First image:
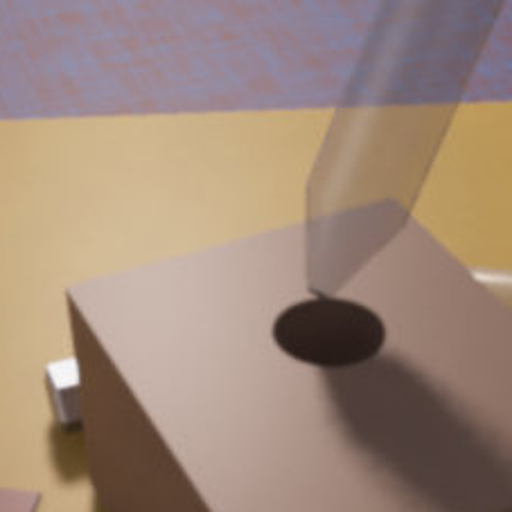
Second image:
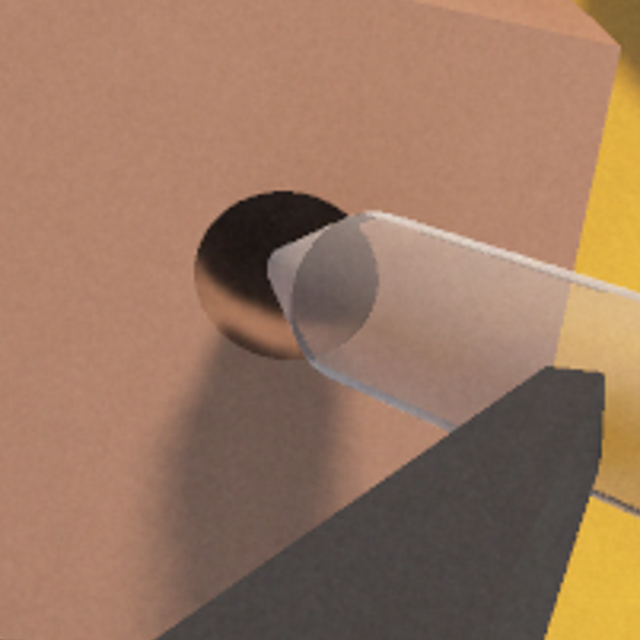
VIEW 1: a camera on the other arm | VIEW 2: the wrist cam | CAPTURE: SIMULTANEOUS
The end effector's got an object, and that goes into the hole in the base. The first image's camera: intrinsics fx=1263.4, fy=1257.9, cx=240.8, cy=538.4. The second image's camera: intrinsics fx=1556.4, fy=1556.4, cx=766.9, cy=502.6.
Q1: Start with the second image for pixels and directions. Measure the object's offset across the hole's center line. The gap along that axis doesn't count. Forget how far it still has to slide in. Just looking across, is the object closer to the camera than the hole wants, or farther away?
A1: closer
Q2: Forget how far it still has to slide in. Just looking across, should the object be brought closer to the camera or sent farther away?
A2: farther away
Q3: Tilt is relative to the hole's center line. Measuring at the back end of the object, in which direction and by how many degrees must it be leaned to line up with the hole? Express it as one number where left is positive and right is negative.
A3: +30°
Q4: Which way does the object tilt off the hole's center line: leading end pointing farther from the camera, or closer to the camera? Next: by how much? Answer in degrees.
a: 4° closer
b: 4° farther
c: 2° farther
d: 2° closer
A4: b
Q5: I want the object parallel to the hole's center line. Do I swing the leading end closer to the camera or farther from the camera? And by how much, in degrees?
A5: 4° closer
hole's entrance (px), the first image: (329, 331)
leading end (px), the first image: (318, 293)
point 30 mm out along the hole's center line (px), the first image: (336, 204)
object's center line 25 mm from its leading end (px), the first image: (367, 176)
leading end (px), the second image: (285, 267)
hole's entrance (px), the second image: (288, 277)
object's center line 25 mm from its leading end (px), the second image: (397, 310)
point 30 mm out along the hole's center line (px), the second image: (292, 358)
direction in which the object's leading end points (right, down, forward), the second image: [-0.72, -0.30, 0.62]
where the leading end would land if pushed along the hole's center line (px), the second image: (284, 250)
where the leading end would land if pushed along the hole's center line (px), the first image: (316, 322)
